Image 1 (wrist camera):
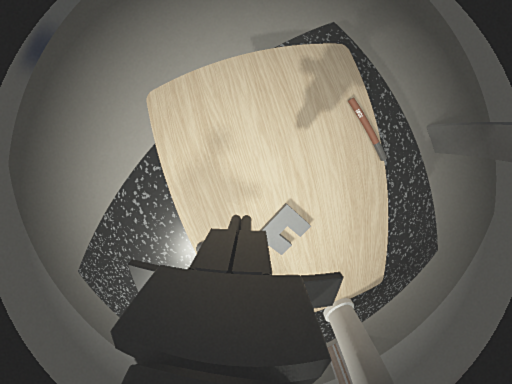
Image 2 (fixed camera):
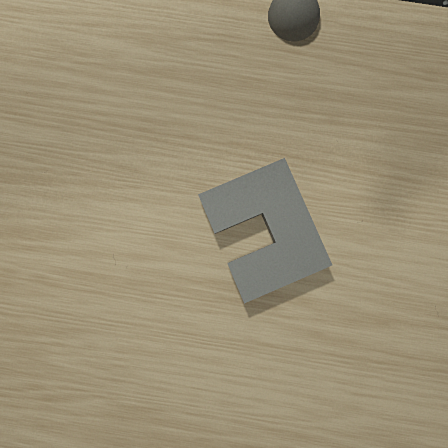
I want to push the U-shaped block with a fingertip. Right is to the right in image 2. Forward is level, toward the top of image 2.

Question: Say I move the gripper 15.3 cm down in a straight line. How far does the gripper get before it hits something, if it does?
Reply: About 14.5 cm
